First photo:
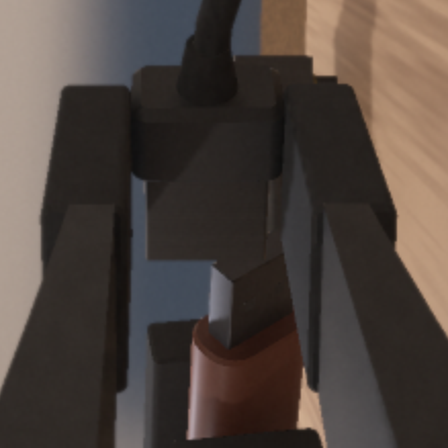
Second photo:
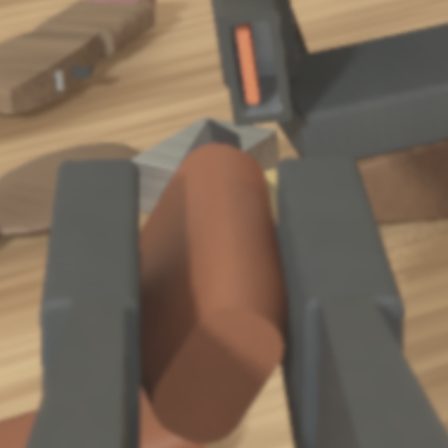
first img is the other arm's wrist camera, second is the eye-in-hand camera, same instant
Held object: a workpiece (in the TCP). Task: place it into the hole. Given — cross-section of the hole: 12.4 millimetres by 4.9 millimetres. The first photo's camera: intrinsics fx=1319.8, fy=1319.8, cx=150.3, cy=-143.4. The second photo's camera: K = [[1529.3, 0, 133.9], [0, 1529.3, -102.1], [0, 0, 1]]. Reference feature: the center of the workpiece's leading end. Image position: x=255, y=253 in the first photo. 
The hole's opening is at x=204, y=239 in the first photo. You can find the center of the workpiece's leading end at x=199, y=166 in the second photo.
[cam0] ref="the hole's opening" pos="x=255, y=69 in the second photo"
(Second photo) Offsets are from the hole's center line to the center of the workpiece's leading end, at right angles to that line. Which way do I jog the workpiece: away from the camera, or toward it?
toward

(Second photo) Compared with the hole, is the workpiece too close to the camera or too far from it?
Too far

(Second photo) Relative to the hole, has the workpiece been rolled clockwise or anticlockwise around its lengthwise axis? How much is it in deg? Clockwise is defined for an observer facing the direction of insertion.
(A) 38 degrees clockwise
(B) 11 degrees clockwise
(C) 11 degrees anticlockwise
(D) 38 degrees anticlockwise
A

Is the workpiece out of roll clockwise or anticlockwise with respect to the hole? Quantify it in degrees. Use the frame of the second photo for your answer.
clockwise, 38 degrees

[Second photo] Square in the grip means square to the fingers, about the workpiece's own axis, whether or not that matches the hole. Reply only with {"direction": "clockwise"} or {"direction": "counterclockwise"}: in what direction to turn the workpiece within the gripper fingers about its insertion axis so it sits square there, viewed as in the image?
{"direction": "counterclockwise"}

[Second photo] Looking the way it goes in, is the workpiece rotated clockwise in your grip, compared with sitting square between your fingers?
Yes

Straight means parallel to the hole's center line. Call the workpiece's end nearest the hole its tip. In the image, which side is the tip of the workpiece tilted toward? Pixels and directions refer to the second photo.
Left

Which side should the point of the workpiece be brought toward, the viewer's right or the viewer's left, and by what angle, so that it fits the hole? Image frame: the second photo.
The viewer's right, 3°

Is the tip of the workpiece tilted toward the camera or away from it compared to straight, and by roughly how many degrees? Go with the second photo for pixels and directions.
Away from the camera, 2°

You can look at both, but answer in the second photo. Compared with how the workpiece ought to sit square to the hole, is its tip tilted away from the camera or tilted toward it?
Away from the camera
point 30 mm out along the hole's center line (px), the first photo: x=201, y=404
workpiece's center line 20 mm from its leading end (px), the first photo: x=247, y=366
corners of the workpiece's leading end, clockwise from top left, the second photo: x=207, y=116, x=240, y=134, x=190, y=215, x=157, y=198
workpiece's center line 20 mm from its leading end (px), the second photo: x=205, y=245
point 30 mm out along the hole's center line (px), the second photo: x=258, y=181
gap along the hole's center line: 10.2 mm
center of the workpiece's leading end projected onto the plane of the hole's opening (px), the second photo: x=201, y=129
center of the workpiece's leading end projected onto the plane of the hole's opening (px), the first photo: x=258, y=196
